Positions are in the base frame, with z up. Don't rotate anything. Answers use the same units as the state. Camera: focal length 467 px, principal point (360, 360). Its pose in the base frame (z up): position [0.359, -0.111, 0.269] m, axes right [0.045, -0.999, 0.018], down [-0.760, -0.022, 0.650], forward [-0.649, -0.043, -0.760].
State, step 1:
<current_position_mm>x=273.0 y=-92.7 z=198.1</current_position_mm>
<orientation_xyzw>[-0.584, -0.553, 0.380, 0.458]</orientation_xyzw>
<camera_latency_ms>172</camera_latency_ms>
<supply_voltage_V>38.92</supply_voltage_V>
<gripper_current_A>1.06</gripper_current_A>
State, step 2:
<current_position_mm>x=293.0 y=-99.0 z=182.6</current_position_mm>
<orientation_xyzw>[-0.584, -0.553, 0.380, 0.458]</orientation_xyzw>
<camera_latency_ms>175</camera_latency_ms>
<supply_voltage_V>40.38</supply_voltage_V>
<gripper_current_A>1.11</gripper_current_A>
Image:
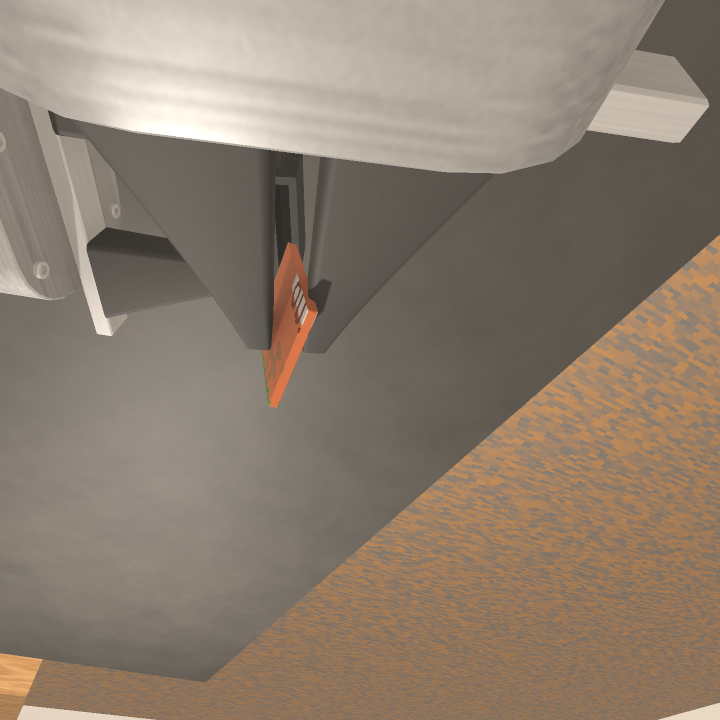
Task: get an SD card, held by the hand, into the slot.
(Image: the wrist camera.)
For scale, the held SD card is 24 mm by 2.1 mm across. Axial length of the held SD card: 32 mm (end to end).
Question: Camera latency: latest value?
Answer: 175 ms

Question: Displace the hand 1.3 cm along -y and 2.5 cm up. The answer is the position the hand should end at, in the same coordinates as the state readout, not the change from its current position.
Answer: x=293.0 y=-112.0 z=207.6
